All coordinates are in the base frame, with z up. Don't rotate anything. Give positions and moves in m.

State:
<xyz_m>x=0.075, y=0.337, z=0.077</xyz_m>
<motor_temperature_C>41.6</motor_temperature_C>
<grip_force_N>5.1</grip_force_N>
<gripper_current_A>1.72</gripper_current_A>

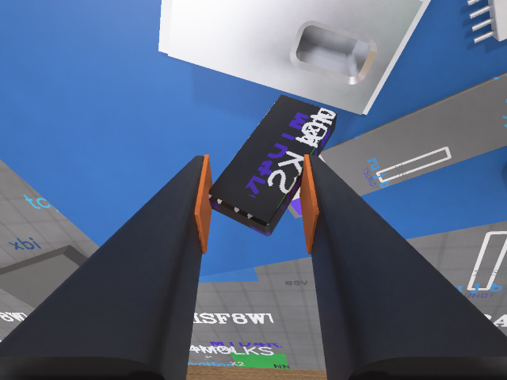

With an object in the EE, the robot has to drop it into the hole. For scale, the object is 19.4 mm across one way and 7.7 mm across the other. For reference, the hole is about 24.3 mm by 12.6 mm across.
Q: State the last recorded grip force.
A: 5.1 N
